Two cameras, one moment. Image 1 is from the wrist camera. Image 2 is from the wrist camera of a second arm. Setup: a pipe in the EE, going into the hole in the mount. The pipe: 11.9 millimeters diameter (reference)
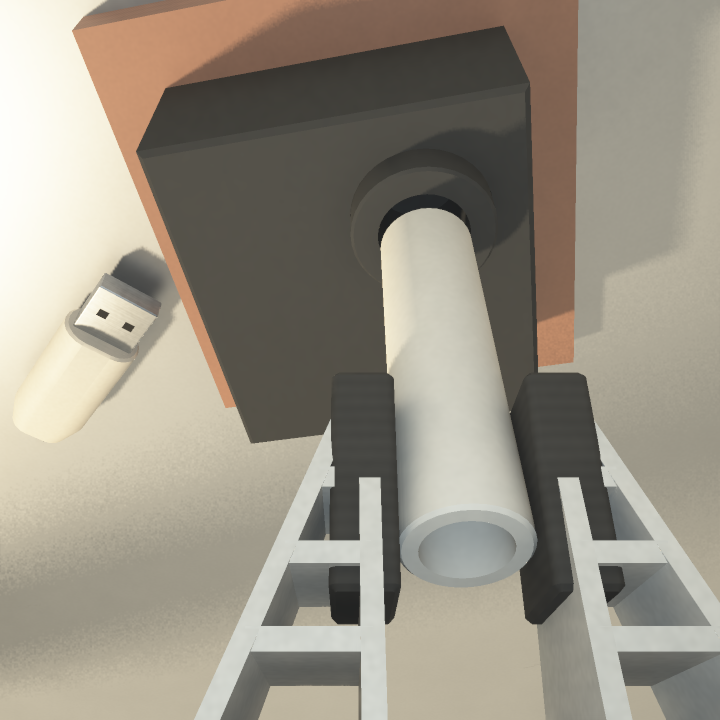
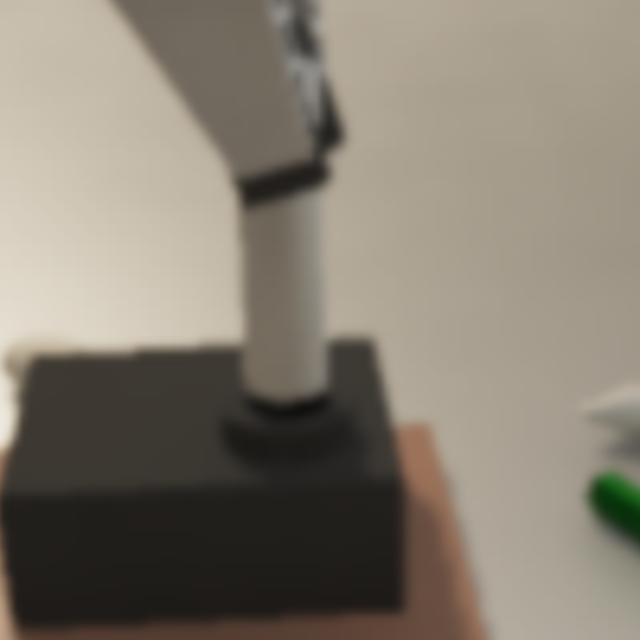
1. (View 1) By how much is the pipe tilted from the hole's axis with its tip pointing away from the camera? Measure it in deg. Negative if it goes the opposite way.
0.0
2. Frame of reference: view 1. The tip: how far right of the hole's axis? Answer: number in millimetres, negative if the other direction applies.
0.0
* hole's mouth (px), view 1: (424, 235)
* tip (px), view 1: (426, 248)
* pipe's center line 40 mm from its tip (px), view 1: (458, 490)
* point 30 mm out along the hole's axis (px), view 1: (445, 391)
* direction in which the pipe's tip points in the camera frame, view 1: [0.00, -0.65, 0.76]
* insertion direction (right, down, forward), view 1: [0.00, -0.65, 0.76]
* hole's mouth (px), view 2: (287, 400)
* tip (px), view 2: (286, 381)
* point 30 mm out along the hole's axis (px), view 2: (279, 202)
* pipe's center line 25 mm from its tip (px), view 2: (280, 216)
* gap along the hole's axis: 3.0 mm
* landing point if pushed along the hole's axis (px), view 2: (287, 400)
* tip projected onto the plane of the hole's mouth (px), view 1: (424, 235)
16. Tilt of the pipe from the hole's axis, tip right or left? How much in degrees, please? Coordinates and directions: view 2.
0.0°
